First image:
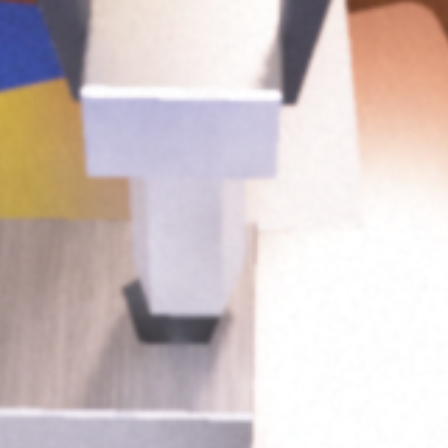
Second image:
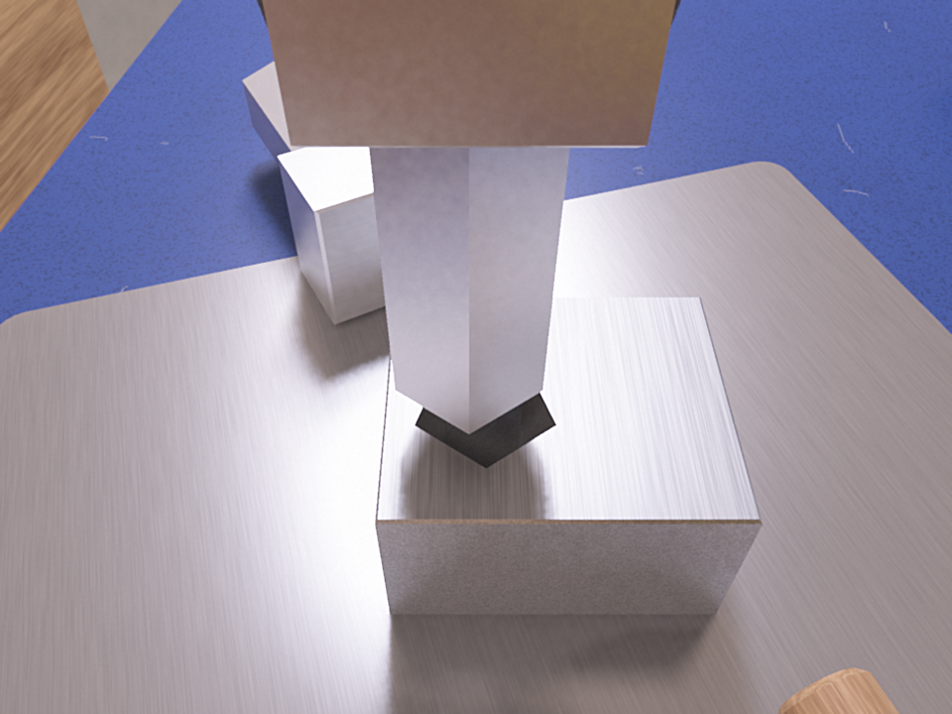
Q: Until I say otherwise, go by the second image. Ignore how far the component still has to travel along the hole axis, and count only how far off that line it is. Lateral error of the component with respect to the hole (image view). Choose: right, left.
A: Left
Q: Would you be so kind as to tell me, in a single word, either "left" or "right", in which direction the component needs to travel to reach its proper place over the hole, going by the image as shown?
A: right
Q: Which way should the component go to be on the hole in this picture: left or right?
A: right
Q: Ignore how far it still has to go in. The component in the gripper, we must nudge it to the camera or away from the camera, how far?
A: Away from the camera, 0.9 mm.
